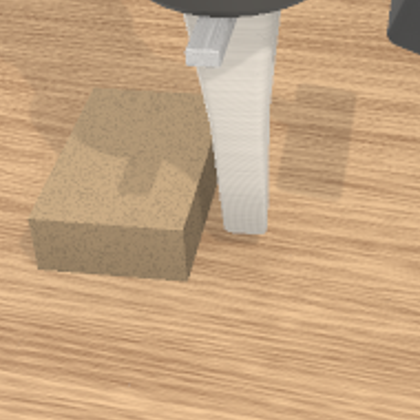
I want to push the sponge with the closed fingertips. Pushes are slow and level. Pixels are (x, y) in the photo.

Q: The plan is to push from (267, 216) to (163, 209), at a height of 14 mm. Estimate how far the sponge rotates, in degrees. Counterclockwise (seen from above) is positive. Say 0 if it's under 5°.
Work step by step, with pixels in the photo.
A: In the photo, it goes mostly left.
The center of mass is at (137, 178).
The push's line passes below the center of mass.
Pushing left, below the center of mass, turns it clockwise.
Answer: -16
